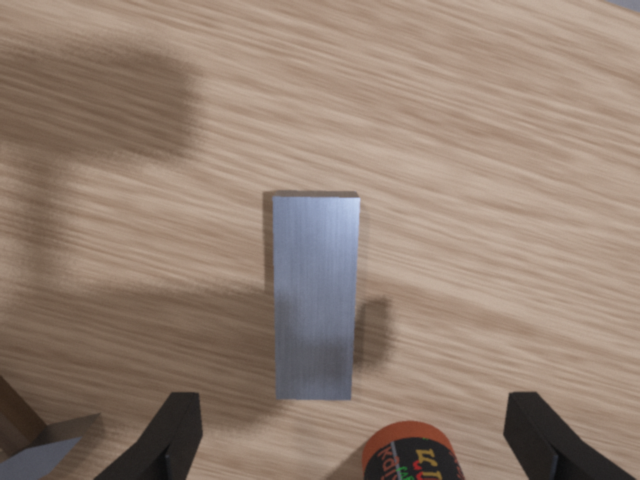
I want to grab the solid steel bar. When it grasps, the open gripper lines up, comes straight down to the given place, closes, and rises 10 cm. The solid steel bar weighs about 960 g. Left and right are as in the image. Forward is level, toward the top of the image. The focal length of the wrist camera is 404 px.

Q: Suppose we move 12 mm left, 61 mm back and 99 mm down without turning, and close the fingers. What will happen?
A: It swings in the fingers, since they grip too far from its center of mass.

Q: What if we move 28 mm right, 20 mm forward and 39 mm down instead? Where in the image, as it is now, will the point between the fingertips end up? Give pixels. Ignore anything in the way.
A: (414, 309)

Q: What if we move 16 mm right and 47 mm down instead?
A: (382, 342)

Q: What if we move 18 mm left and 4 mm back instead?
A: (300, 423)

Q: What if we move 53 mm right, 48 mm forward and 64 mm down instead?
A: (460, 229)

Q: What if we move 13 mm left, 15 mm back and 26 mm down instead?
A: (315, 401)
